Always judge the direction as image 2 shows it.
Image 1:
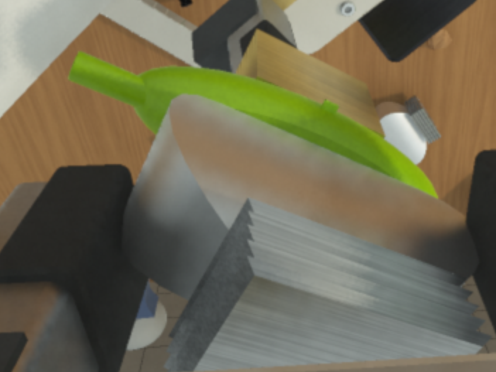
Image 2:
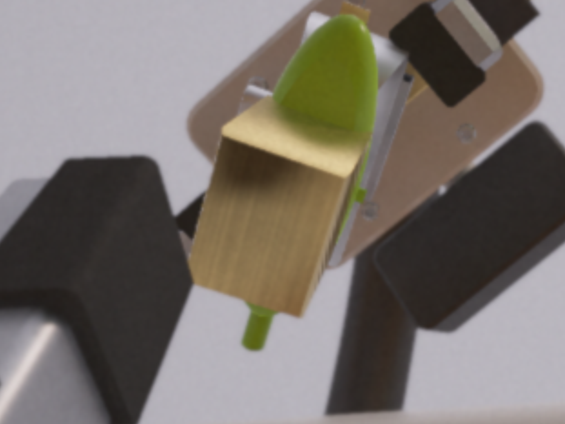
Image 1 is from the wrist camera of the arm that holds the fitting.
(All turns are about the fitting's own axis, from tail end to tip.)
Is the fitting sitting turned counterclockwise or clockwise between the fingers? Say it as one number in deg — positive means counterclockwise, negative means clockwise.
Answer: 30
